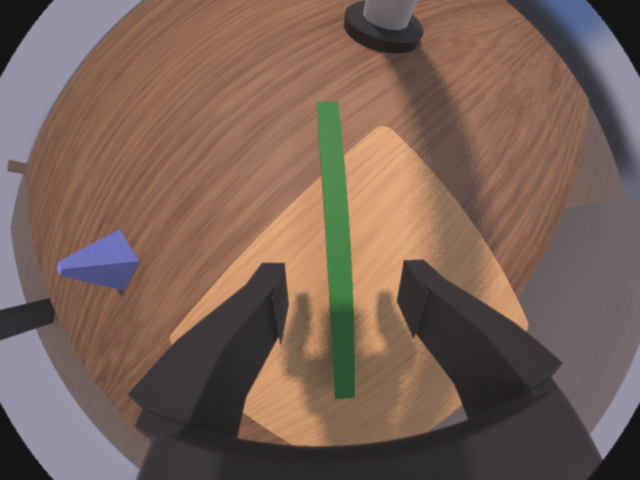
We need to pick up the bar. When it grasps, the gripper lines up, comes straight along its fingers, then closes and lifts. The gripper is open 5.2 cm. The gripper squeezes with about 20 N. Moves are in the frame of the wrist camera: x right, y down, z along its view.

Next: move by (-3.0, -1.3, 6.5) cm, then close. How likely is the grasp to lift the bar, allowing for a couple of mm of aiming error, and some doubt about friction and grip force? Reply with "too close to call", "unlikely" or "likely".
unlikely
